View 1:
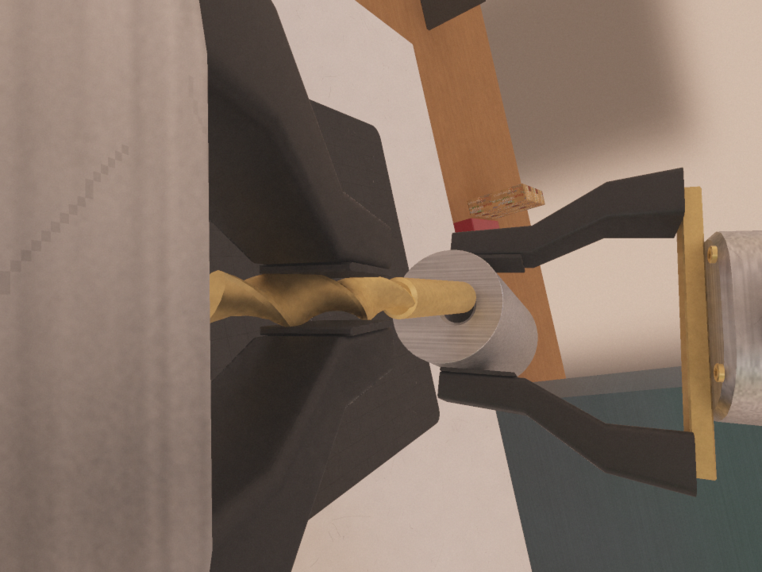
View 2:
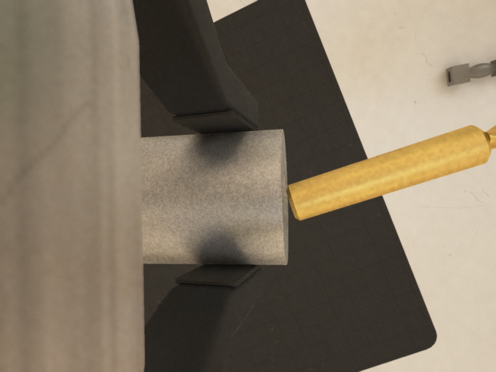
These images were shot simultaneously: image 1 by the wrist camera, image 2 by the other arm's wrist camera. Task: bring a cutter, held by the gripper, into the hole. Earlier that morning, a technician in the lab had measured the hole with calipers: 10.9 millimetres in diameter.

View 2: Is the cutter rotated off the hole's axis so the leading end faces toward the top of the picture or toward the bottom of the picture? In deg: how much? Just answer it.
16.6 deg down
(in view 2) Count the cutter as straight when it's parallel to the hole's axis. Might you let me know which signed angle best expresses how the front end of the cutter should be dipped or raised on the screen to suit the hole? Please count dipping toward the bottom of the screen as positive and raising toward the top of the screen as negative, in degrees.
-16.6°
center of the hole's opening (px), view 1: x=456, y=306
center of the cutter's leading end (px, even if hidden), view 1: x=461, y=297
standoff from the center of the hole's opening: 1.7 mm
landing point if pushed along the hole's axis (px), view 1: x=463, y=298
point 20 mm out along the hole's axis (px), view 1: x=434, y=288
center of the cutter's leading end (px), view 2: x=290, y=203
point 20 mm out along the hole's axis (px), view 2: x=358, y=192
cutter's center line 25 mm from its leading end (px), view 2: x=381, y=174
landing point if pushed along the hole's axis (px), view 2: x=284, y=204
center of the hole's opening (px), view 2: x=284, y=194
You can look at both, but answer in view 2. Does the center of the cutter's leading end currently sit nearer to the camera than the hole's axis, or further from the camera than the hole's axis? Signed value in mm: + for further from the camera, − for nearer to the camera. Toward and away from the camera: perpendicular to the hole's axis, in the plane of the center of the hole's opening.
-2.0
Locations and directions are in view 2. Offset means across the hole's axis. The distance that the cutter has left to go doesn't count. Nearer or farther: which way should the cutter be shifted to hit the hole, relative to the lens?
Farther
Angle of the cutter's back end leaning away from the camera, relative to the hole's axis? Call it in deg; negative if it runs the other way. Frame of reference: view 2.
-1.4
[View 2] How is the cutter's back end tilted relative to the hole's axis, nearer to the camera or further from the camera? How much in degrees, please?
1.4 deg nearer
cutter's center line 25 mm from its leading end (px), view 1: x=433, y=297
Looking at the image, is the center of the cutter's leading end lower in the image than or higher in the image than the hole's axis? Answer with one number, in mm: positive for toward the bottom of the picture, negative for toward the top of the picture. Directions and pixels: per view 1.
-2.3
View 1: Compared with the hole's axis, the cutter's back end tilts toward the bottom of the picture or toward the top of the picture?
down
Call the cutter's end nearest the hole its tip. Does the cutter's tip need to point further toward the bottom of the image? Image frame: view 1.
Yes
